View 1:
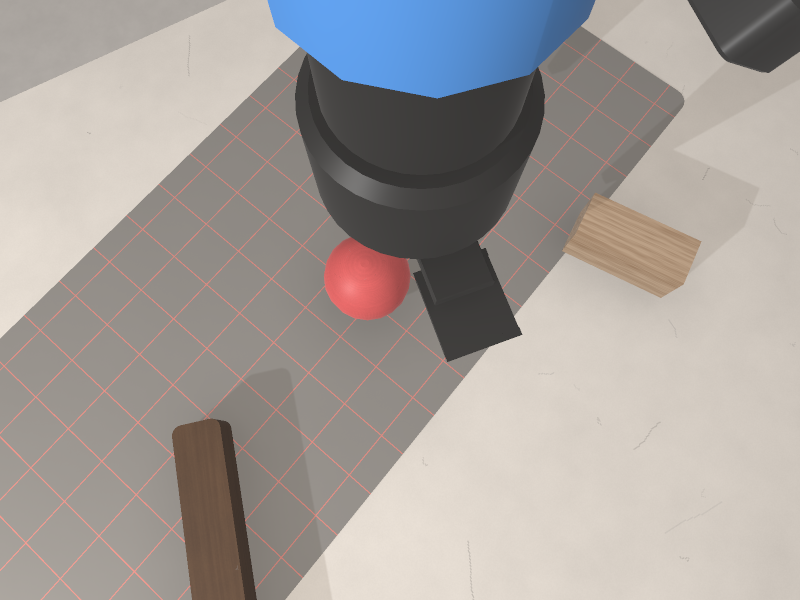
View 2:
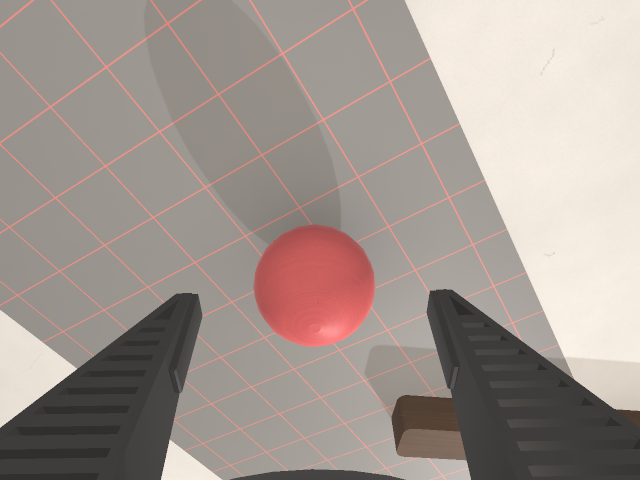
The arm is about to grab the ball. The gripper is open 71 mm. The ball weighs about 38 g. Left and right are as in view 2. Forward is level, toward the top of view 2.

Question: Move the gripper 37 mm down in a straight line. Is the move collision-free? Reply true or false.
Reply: true
